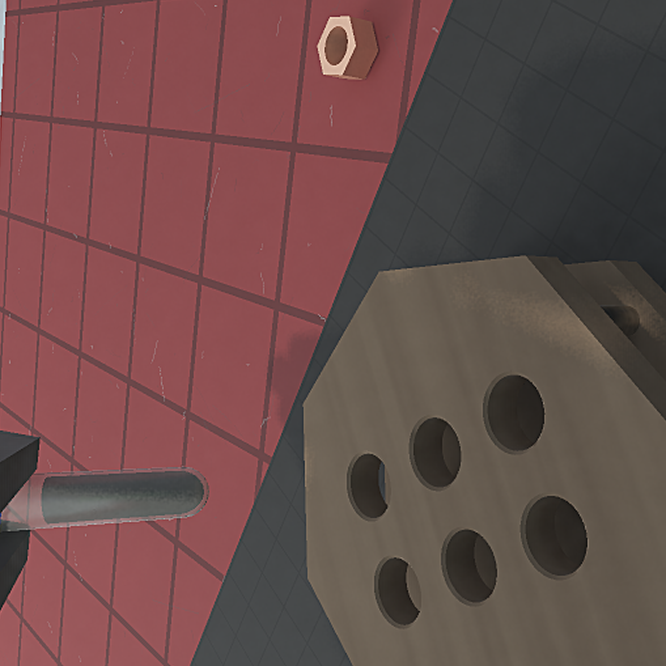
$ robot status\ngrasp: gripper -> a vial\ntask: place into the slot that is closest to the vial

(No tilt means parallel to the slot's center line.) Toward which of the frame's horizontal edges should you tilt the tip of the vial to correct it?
Toward the top edge
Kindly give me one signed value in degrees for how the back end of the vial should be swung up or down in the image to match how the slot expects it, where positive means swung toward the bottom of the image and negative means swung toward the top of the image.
+4°
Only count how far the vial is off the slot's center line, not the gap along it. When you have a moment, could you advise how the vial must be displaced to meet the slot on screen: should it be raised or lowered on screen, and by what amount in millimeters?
Lowered, 3.2 mm
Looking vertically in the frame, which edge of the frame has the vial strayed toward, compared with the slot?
The top edge
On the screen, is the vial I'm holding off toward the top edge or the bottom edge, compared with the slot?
top
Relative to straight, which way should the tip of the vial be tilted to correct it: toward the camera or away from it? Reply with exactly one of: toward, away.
away
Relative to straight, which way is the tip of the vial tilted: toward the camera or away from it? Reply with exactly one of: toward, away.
toward
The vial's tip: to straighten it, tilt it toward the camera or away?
Away, by 4°.
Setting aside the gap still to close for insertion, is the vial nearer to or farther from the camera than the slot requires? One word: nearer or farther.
farther
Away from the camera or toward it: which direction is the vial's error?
Away from the camera.
